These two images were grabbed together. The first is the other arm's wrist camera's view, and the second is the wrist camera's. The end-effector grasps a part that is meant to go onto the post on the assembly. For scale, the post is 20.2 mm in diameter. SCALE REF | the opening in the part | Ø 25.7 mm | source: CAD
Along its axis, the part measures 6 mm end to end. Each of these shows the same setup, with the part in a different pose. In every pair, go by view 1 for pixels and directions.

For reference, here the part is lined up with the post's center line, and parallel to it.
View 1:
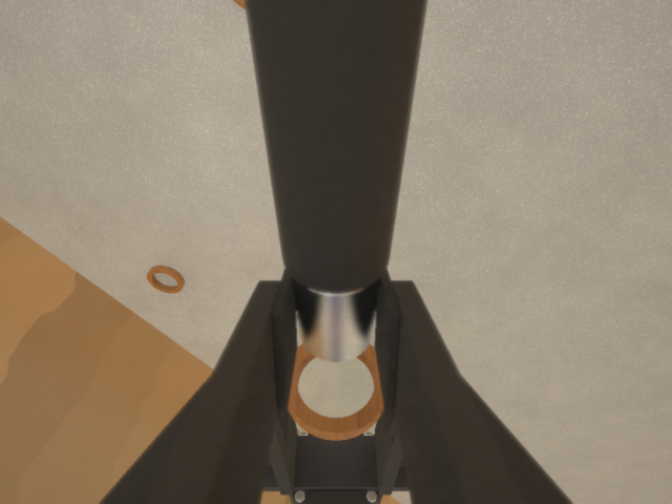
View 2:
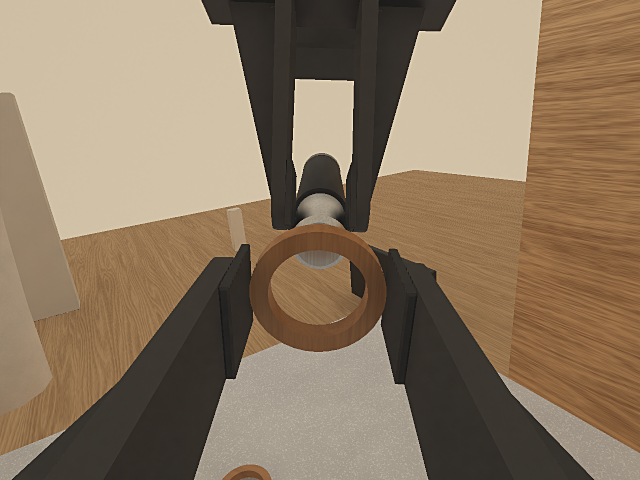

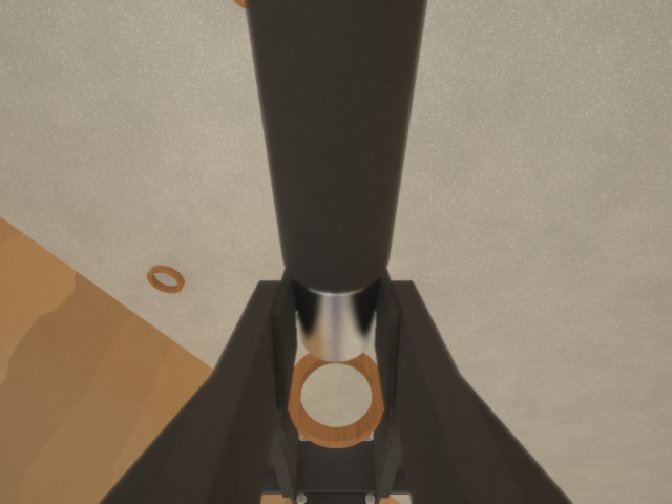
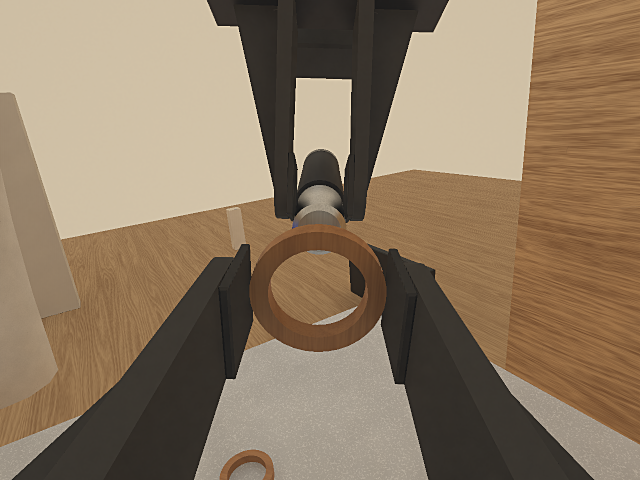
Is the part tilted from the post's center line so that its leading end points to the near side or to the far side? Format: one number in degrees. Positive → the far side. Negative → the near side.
0
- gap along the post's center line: 38.7 mm

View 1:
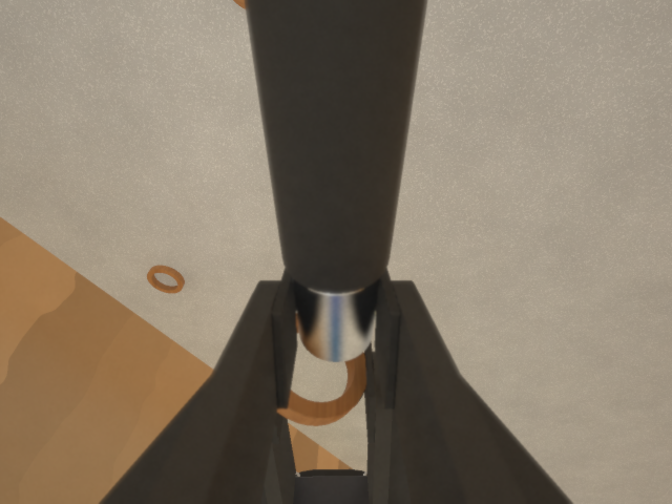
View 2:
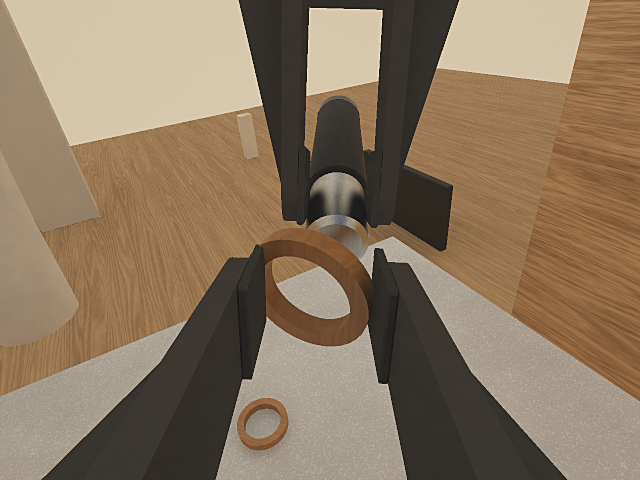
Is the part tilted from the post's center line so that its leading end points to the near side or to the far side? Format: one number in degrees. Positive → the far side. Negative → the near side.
-1
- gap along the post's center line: 16.7 mm

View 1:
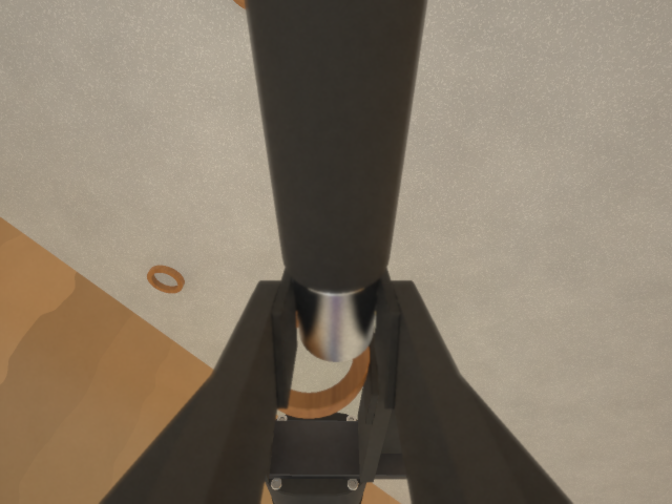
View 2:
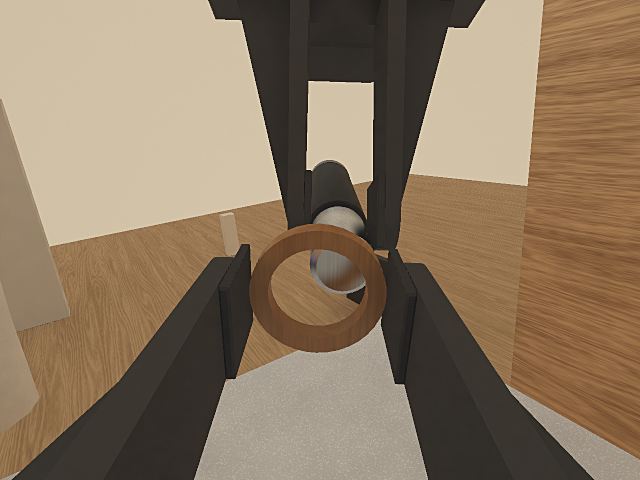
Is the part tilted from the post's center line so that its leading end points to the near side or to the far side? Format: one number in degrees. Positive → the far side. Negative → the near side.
+1
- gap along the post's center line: 10.9 mm

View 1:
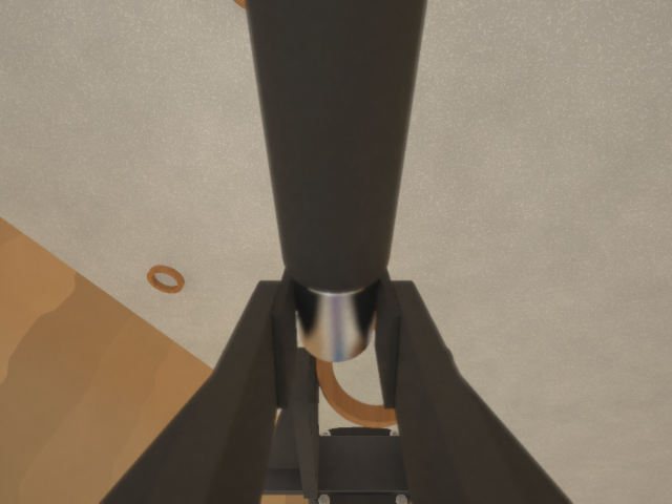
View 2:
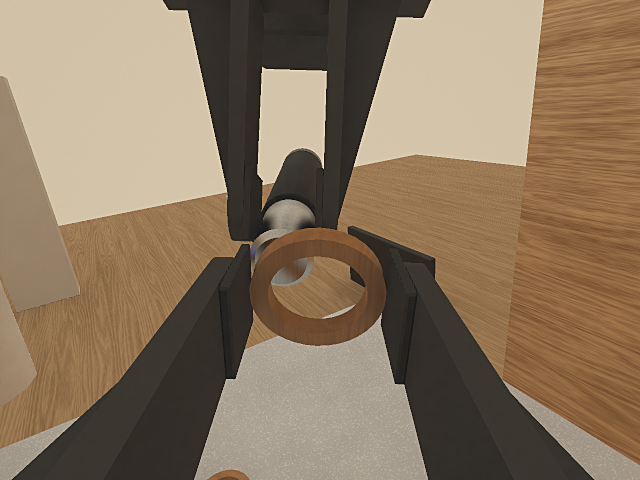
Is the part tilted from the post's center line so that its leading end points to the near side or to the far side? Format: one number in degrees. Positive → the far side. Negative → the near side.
-7
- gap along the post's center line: 14.4 mm
